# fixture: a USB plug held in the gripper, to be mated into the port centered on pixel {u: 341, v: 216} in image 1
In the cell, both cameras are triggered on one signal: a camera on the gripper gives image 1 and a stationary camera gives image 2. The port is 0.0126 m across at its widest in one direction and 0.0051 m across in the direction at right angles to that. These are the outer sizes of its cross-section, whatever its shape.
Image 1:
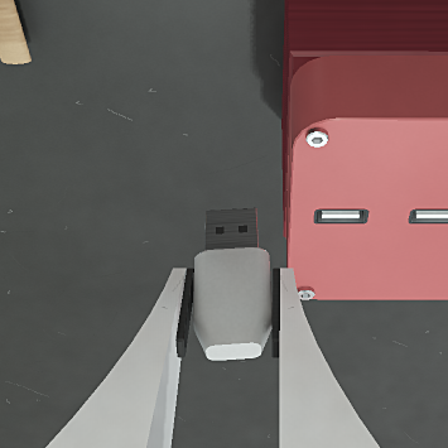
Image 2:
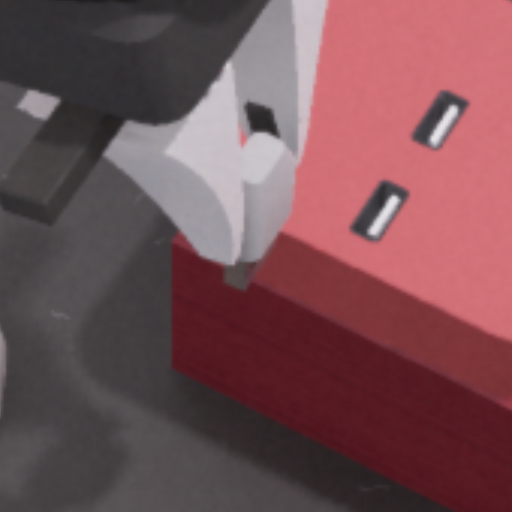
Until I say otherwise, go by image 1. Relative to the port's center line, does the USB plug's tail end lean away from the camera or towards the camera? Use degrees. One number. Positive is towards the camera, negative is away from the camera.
0
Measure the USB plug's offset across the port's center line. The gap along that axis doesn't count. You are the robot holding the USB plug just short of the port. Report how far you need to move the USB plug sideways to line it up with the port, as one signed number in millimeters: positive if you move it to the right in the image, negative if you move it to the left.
+27.0 mm
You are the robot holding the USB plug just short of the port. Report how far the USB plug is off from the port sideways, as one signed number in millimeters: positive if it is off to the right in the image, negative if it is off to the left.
-27.0 mm
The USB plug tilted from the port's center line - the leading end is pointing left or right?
left
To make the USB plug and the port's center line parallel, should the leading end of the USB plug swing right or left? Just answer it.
right
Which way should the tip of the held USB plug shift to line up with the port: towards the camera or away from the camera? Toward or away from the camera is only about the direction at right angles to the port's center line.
away
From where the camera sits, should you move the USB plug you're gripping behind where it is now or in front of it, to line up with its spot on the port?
Behind
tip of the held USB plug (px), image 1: [231, 214]
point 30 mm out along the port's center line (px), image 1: [351, 330]
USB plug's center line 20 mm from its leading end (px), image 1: [232, 293]
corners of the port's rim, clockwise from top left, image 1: [317, 210], [366, 210], [364, 222], [316, 222]
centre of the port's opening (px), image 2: [379, 211]
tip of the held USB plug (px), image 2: [249, 264]
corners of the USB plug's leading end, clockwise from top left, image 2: [254, 236], [275, 246], [244, 292], [222, 282]
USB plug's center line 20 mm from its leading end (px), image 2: [254, 199]
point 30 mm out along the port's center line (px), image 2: [387, 120]
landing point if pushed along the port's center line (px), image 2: [248, 288]
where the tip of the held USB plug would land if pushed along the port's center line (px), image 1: [232, 185]
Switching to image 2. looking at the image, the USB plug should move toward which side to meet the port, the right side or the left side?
the right side
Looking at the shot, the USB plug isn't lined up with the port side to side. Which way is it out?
Left
